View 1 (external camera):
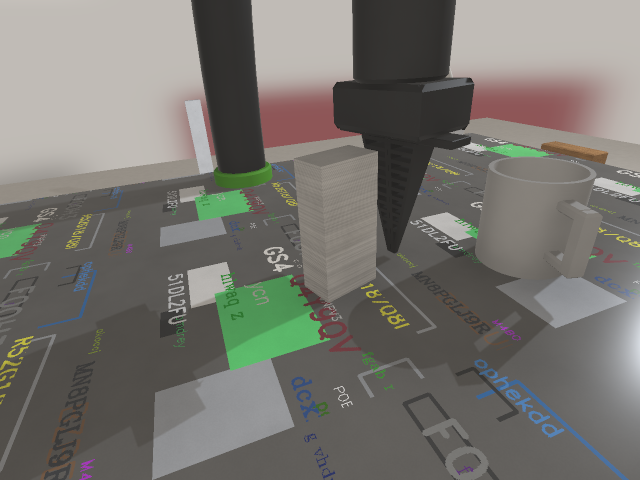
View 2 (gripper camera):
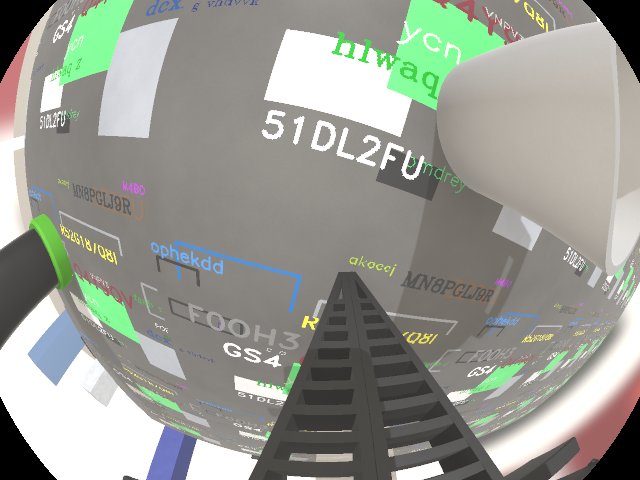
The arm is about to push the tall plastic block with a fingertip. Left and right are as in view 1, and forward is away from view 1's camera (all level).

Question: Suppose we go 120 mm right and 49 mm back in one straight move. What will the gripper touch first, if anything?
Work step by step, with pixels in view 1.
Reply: Path of the gripper's tip: (392, 251) to (553, 273)
Height above the table: 4 mm to 4 mm
After 70 mm, a finger hits the mug at (512, 178).
Answer: The mug
